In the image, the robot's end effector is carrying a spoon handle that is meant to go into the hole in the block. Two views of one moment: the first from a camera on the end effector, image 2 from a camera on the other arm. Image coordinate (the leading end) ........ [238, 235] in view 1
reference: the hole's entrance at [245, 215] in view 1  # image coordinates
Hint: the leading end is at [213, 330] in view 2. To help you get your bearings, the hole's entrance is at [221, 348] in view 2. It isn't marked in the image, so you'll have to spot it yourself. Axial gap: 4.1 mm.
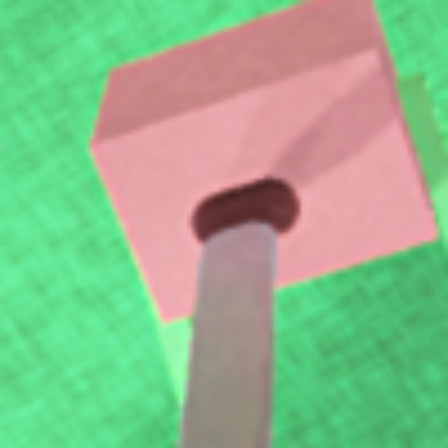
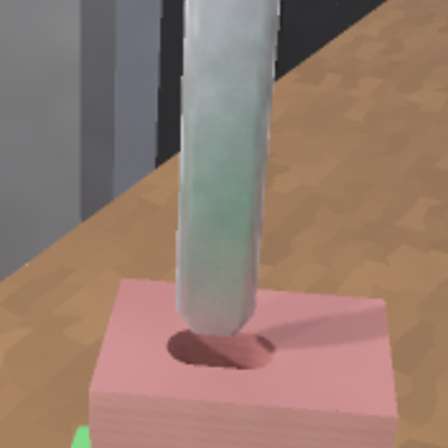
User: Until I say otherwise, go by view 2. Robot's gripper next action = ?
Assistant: It's lined up and straight, so guide it straight in.

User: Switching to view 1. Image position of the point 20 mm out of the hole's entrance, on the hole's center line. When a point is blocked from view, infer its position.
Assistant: [242, 270]

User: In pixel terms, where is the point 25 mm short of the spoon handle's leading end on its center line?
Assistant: [233, 307]

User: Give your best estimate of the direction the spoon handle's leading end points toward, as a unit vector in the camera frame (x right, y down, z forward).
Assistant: [0.06, -0.48, 0.88]

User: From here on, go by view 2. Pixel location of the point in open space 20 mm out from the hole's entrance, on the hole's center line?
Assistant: [228, 237]

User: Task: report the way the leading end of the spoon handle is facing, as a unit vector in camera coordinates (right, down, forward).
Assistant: [-0.05, 0.85, 0.53]

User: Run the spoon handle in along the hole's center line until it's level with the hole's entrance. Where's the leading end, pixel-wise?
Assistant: [212, 352]

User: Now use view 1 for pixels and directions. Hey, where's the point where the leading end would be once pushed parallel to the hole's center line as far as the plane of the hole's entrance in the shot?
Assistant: [239, 224]
